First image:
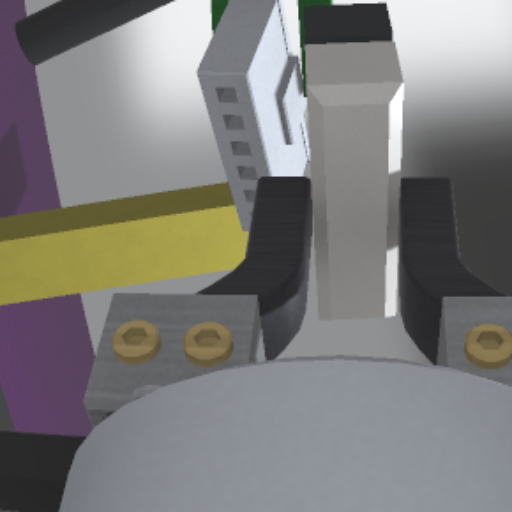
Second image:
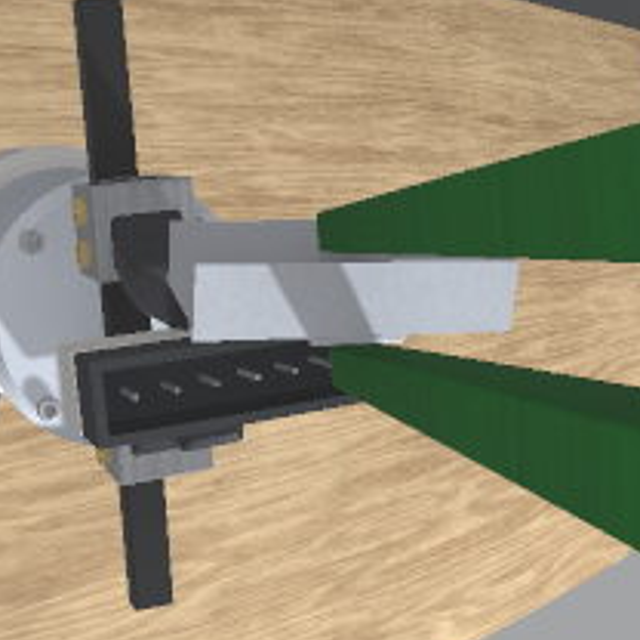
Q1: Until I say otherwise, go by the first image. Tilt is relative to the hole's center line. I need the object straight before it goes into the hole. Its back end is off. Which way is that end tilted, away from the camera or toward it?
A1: Toward the camera.

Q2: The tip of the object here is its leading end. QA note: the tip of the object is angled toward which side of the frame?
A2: Left

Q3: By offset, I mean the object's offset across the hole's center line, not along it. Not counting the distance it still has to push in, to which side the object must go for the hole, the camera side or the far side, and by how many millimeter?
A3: To the camera side, 10.5 mm.

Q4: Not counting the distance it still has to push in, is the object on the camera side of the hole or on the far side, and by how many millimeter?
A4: On the far side, 10.5 mm.

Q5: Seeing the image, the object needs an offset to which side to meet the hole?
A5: The right
